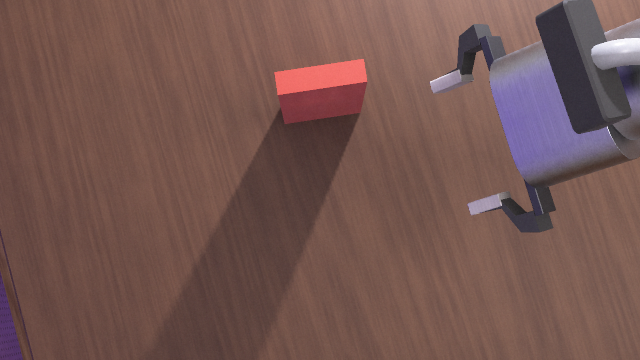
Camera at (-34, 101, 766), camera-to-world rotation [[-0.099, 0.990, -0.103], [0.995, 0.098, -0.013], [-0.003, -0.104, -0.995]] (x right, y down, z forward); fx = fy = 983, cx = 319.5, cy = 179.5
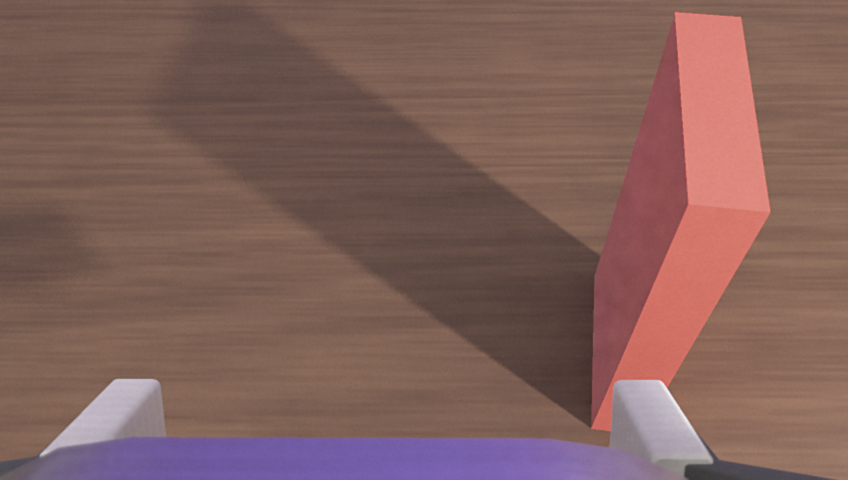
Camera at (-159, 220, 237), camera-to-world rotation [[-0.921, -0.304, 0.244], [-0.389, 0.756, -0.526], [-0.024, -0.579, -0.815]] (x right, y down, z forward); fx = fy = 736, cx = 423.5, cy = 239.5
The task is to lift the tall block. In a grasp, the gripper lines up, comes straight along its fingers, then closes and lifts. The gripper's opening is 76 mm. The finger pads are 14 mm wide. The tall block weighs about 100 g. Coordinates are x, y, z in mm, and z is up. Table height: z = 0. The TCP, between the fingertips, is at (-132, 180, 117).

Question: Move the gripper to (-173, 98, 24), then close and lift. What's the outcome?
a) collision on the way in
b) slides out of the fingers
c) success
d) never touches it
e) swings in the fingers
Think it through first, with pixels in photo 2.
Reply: Open fingertips: (510, 350) and (750, 350)
Their height above the table: 24 mm
Way in: clear.
The fingers overlap it by 30 mm from their tips.
Width at the pads: 17 mm
Once gripped, the pads press on it head-on.
Weight: about 100 g
Center of mass: (654, 254)
The pads can hold that.
Answer: c

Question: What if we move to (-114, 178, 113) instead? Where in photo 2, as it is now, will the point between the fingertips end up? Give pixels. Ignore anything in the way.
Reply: (302, 381)

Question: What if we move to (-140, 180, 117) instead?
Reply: (430, 440)

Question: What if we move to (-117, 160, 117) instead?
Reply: (359, 298)
